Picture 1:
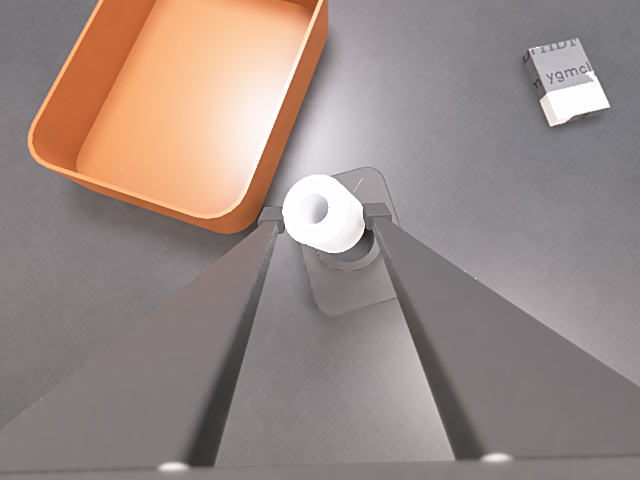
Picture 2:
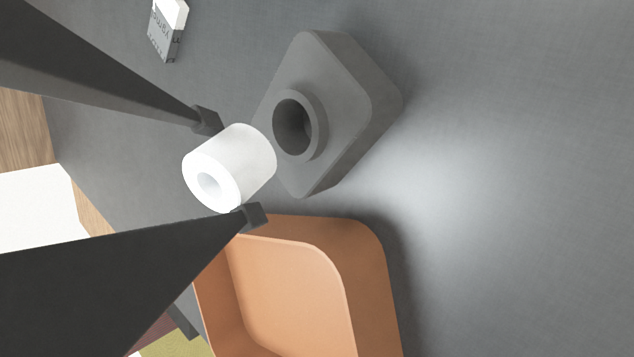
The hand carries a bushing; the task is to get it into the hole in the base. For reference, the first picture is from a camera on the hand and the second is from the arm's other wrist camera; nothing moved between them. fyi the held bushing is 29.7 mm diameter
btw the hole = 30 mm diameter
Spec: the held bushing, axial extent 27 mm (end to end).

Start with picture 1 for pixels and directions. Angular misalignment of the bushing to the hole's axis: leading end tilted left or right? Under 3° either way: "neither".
right
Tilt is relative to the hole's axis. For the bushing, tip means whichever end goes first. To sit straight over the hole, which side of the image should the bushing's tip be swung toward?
Left
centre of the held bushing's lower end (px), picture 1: (335, 222)
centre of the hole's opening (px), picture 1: (348, 235)
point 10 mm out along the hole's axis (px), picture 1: (349, 232)
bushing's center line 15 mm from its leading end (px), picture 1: (324, 215)
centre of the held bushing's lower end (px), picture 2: (249, 152)
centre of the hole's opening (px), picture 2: (290, 127)
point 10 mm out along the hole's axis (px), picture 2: (276, 130)
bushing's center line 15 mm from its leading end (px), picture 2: (228, 170)
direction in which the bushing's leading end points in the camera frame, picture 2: [0.46, -0.55, 0.70]
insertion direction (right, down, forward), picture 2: [0.67, -0.25, 0.70]
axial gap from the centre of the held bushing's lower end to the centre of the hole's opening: 30.5 mm
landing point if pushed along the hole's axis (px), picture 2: (296, 141)
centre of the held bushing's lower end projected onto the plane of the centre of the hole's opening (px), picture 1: (334, 235)
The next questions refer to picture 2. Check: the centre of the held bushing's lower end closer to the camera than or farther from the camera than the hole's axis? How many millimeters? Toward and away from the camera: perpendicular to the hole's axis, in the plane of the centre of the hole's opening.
2.1 mm closer
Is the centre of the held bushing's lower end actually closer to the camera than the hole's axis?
yes
